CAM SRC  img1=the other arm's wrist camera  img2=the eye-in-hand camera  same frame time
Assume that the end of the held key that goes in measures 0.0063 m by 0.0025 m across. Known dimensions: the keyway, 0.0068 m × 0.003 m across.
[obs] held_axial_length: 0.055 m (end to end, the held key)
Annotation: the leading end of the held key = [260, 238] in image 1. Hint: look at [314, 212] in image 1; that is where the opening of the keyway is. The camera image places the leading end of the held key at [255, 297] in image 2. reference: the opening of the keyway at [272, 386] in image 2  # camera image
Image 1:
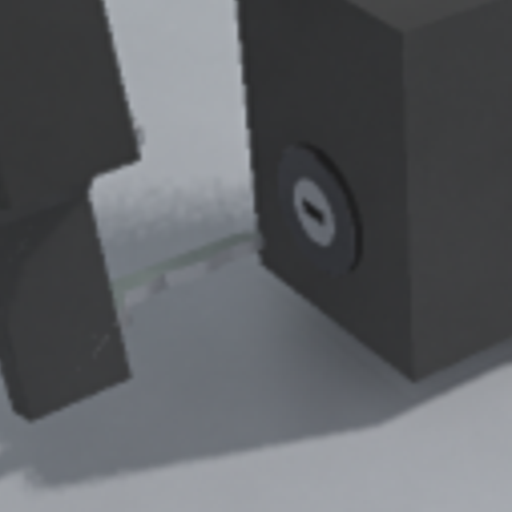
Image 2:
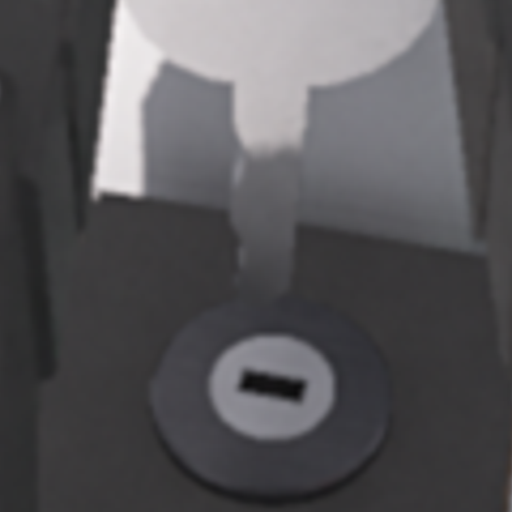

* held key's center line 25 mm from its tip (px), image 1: [133, 288]
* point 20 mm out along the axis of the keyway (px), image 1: [219, 250]
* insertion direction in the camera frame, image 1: [0.77, -0.41, 0.49]
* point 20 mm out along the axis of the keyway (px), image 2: [276, 243]
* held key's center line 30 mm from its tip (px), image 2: [272, 56]
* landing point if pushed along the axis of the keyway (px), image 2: [253, 385]
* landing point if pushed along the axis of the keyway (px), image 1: [320, 215]
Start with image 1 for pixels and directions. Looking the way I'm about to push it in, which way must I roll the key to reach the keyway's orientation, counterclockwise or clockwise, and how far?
Clockwise, 12°.
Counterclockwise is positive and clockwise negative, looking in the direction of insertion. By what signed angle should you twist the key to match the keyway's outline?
-12°
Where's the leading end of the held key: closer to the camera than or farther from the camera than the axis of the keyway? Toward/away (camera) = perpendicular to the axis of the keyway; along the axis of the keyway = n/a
closer
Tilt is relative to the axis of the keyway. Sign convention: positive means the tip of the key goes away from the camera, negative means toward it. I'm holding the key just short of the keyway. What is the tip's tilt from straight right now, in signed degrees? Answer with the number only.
-2
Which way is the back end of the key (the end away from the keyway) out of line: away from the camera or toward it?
Away from the camera
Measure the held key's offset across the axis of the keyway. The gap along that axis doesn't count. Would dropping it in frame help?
No
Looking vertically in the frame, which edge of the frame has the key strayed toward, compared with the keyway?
The bottom edge
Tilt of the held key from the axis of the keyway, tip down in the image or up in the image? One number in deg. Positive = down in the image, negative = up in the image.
1
